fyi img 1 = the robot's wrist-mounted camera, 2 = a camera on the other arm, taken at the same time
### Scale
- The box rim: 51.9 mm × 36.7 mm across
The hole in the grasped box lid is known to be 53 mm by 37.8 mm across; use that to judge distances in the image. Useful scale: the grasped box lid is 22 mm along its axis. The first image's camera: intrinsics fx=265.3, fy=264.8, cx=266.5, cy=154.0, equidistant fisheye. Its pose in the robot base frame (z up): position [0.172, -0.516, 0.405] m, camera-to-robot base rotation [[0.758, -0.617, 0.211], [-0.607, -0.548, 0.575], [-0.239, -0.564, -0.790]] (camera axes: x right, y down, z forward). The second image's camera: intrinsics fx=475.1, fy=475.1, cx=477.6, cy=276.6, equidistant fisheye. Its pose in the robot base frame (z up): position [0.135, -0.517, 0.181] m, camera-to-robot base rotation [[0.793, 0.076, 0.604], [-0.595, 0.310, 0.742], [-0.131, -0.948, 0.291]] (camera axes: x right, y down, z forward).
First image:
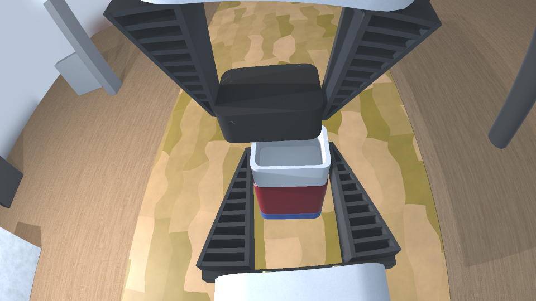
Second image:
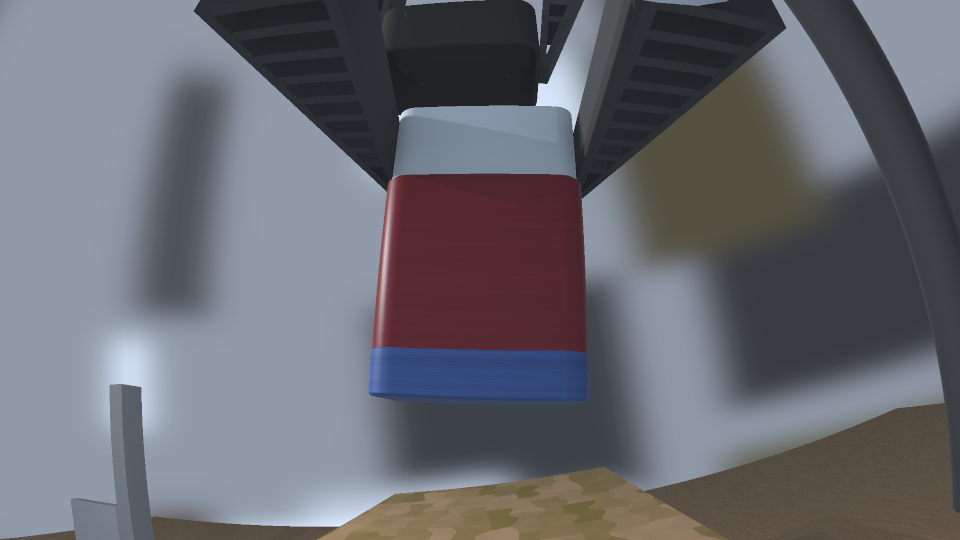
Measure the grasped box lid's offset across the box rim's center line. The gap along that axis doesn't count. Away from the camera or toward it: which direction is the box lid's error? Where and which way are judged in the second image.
Away from the camera.

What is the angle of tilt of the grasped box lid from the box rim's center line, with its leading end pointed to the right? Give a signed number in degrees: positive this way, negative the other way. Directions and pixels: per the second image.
+2

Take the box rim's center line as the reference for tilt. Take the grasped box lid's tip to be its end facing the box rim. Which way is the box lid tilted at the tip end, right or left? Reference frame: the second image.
Right

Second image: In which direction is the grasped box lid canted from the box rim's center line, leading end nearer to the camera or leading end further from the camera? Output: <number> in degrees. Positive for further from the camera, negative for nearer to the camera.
-1
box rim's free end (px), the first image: (290, 145)
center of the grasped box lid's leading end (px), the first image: (272, 115)
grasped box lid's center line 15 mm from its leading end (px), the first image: (269, 96)
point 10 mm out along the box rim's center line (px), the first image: (289, 135)
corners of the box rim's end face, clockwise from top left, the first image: (252, 126), (325, 124), (331, 167), (249, 169)
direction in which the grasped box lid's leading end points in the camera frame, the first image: [0.11, 0.59, 0.80]
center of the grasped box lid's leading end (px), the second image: (460, 82)
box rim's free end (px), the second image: (487, 140)
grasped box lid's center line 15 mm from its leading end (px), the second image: (461, 53)
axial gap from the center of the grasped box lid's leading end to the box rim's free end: 27 mm
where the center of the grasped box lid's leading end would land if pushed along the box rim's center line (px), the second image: (456, 144)
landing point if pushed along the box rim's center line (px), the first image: (274, 143)

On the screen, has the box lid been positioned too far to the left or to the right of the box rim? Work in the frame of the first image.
It has been positioned too far to the left.

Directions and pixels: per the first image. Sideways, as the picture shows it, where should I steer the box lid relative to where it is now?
Further right
